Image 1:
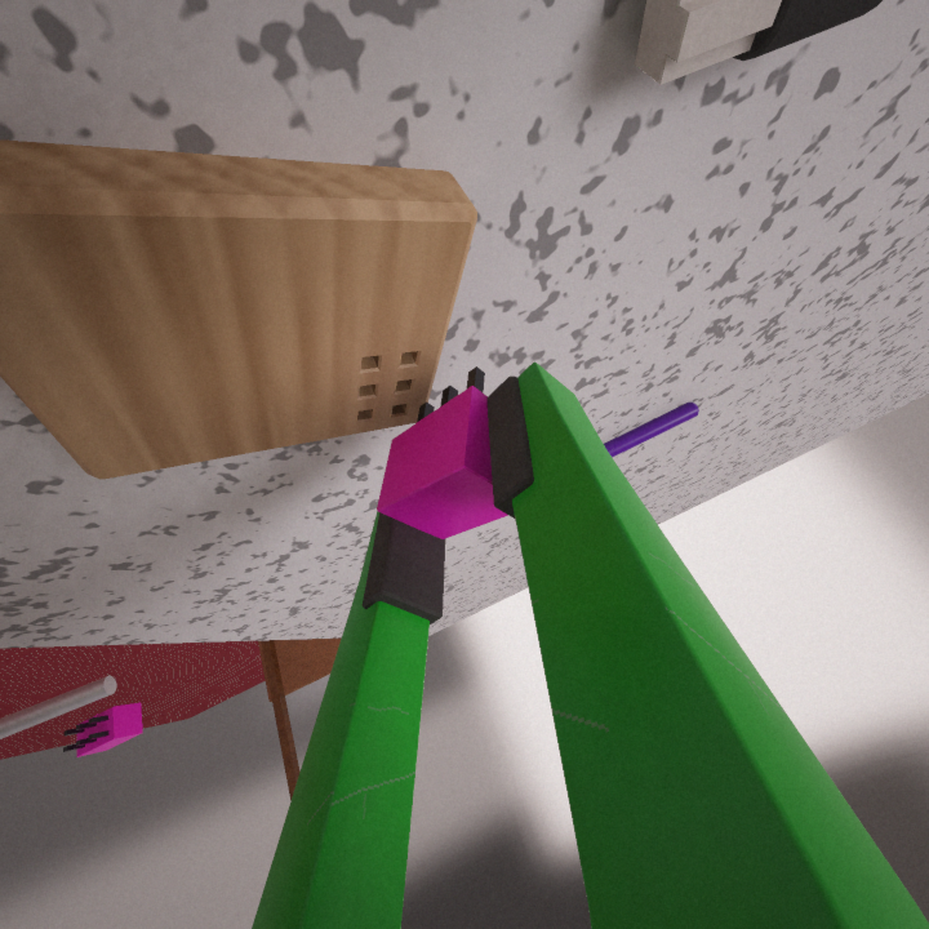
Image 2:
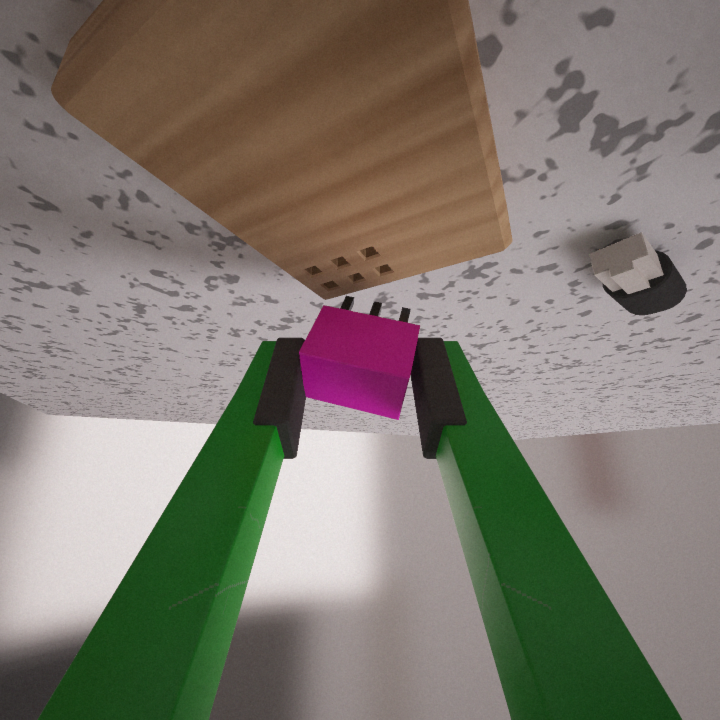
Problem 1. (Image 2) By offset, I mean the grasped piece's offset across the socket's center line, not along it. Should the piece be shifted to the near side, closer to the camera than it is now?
Yes
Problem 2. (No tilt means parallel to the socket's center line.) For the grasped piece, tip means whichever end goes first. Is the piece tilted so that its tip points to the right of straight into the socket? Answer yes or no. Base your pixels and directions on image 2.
yes
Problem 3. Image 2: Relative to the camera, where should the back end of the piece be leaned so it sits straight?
Away from the camera
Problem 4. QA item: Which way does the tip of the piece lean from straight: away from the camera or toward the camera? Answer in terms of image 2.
The tip leans 25° away from the camera.
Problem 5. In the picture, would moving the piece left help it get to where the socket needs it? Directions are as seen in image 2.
Yes
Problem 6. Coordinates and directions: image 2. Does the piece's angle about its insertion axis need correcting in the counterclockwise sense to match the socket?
Yes.
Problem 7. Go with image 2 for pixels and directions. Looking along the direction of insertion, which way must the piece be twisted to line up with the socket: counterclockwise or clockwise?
counterclockwise
